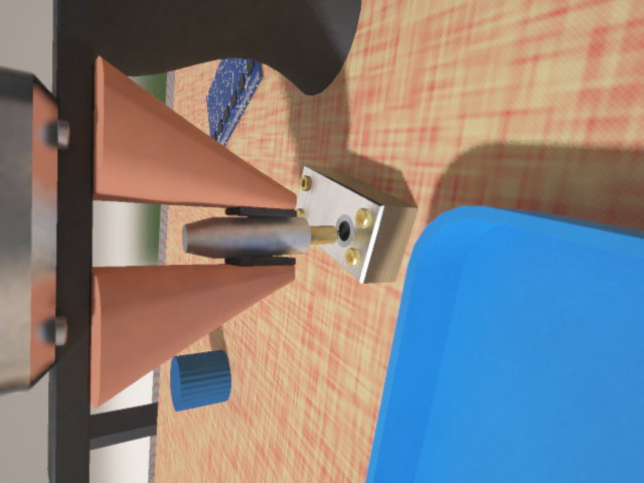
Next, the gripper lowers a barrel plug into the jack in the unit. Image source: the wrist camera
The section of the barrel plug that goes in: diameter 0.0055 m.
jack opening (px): (344, 231)
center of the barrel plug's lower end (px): (334, 234)
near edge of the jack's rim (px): (350, 231)
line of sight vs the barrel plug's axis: 58°
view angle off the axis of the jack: 55°
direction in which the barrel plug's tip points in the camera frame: [0.87, -0.03, 0.50]
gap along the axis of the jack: 1.7 mm
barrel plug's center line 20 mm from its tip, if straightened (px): (273, 233)
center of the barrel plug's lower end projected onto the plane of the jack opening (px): (339, 234)

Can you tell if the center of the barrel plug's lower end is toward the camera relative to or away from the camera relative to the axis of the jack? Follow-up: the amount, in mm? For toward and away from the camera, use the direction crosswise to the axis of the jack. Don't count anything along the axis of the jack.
2.4 mm away

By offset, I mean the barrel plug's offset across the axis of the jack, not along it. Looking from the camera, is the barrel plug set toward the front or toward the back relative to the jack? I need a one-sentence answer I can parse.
It is set toward the back.

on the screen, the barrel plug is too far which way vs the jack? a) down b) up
a

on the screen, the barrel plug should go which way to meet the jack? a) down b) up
b

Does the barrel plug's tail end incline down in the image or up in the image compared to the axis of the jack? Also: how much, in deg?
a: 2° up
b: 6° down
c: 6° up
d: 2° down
d
